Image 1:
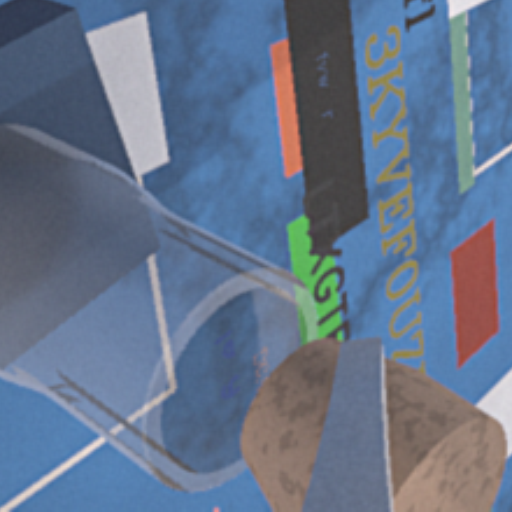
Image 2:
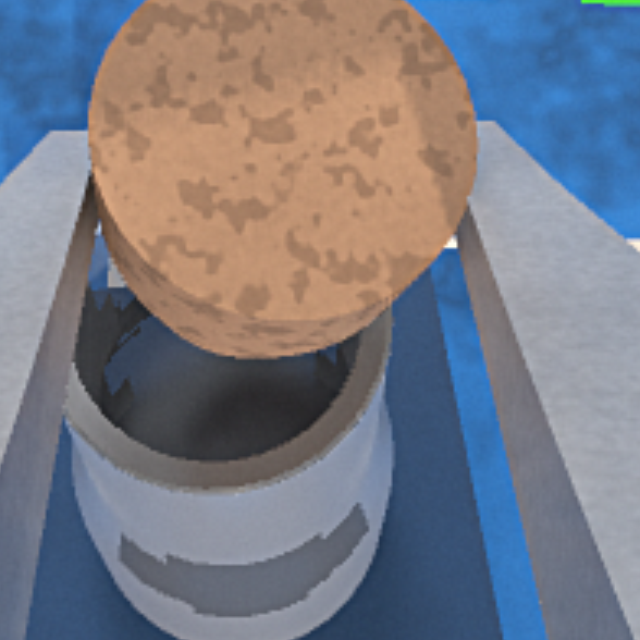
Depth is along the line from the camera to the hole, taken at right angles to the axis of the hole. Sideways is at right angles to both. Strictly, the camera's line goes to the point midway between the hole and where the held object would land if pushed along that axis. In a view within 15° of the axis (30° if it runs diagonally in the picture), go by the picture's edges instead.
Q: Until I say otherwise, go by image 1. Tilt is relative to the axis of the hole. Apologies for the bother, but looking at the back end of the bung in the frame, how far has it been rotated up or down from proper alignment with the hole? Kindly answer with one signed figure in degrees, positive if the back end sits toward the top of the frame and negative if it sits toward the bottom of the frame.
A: -7.1°

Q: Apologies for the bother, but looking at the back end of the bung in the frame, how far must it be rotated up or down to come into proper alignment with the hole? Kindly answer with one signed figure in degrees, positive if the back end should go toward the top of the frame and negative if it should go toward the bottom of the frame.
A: +7.1°

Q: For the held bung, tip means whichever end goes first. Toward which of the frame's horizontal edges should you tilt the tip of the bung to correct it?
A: Toward the bottom edge

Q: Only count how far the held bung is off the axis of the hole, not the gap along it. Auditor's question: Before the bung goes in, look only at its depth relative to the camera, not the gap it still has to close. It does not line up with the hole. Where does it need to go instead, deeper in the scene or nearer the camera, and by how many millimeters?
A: Nearer the camera, 4.3 mm

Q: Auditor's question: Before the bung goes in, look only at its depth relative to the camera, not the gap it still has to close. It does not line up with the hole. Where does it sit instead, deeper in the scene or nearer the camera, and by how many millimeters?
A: Deeper in the scene, 4.3 mm

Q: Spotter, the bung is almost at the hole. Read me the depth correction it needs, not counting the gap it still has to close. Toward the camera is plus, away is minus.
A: +4.3 mm
